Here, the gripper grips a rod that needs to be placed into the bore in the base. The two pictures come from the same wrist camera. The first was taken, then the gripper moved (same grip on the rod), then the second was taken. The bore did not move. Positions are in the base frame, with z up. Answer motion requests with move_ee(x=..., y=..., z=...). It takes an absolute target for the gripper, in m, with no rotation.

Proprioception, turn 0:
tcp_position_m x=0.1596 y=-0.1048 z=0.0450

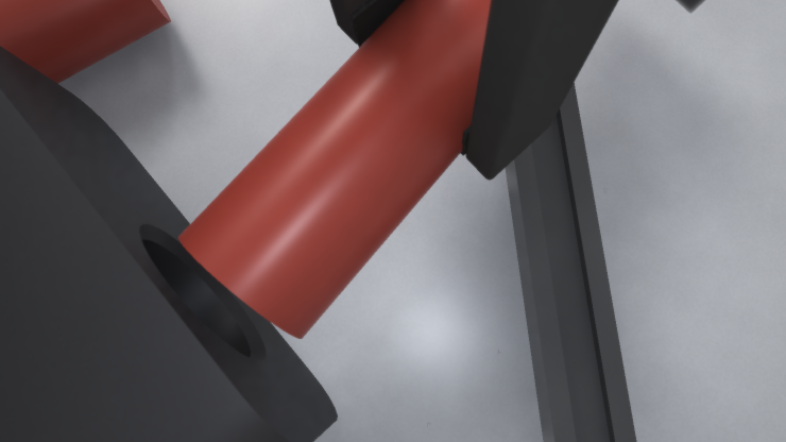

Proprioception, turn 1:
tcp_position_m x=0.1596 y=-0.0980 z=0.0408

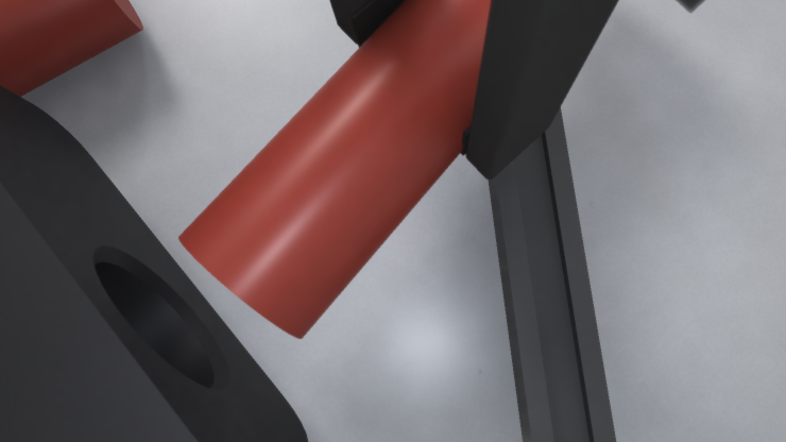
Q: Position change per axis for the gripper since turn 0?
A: x=0.0000 y=0.0068 z=-0.0042
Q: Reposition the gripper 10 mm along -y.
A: move_ee(x=0.1596, y=-0.1080, z=0.0408)
